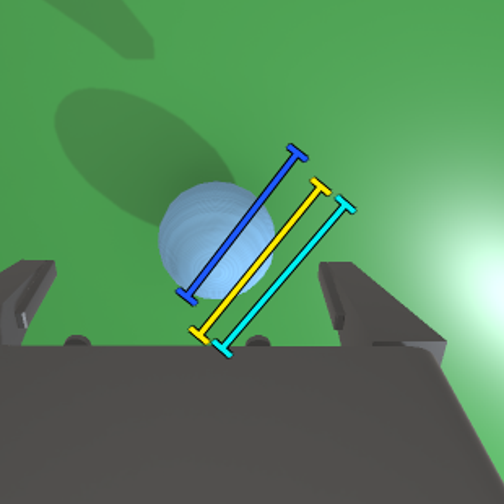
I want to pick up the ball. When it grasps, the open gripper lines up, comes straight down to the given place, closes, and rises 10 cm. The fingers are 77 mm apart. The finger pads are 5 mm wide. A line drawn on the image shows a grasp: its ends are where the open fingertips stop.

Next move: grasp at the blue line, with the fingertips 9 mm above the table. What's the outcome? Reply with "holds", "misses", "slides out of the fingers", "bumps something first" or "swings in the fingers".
holds
